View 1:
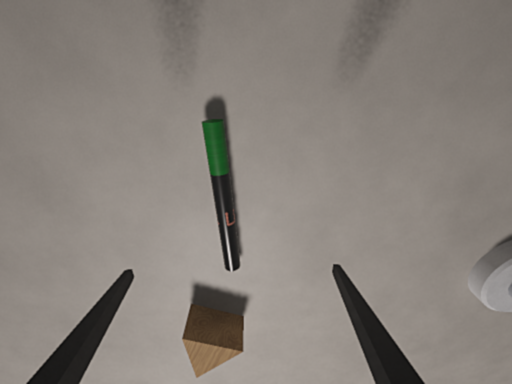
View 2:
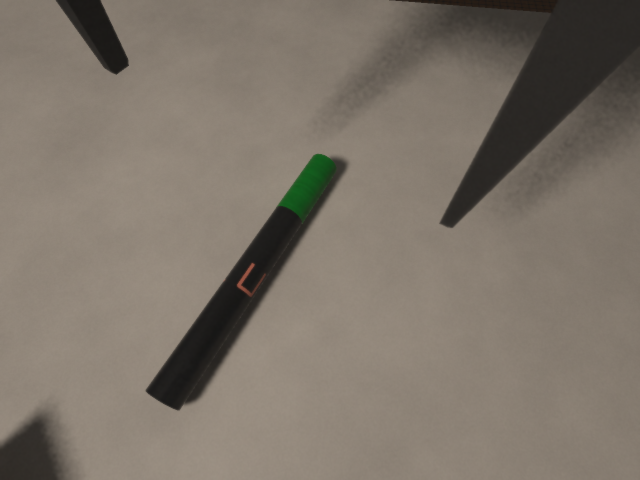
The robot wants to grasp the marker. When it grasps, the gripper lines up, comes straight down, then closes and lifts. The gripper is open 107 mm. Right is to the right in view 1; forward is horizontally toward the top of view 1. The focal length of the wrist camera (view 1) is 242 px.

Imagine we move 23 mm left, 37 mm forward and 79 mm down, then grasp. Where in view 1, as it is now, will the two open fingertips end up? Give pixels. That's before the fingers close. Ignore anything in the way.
(136, 158) and (277, 156)

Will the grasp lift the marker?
No.

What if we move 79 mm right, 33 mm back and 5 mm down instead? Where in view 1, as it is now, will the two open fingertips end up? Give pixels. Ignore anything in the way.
(277, 304) and (447, 299)

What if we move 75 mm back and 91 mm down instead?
(188, 261) and (294, 259)
